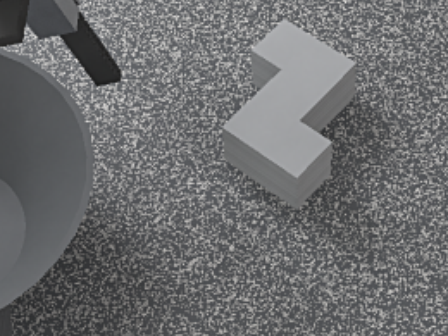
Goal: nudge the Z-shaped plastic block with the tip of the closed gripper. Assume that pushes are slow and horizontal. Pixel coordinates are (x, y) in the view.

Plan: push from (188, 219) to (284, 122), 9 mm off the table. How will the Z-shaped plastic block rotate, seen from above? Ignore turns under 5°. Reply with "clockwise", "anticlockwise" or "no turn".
no turn
